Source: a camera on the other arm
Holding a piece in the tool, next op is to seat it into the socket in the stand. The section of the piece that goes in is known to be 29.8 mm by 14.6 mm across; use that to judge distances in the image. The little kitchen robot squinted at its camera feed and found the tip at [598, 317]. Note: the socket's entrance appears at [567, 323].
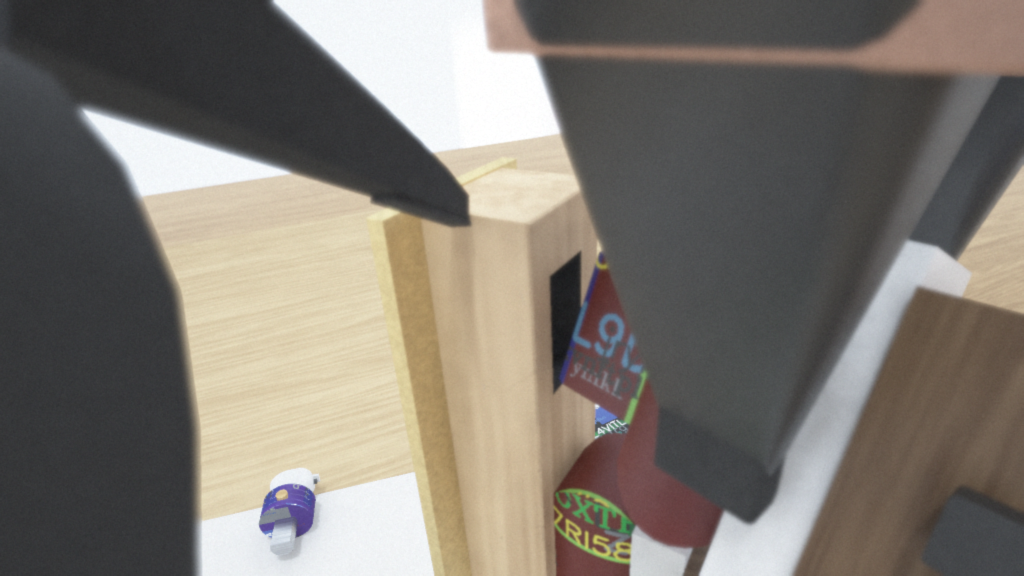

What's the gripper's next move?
Tilt the piece's rear end 10° toward the top of the picture and 14° away from the viewer, pivoting on its tip. Turn it 25° anticlockwise, as seen from its rear end. Shift the piece 2.9 mm toward the bottom of the picture and 0.8 mm away from the viewer. Then slide it straight in.
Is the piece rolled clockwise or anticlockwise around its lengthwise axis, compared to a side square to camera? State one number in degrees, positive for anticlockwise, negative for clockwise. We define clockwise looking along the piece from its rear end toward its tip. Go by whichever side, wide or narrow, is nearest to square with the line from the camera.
12
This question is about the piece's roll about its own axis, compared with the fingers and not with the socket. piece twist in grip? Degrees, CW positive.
+25°
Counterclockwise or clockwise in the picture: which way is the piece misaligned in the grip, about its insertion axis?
clockwise
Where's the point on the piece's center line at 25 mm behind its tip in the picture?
[699, 363]
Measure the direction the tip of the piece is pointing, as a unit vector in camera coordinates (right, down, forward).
[-0.65, -0.32, 0.69]
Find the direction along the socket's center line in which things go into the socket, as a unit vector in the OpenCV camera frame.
[-0.85, -0.20, 0.49]
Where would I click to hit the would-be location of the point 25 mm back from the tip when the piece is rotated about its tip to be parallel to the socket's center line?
[715, 345]
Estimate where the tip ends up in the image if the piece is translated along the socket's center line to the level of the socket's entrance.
[568, 310]
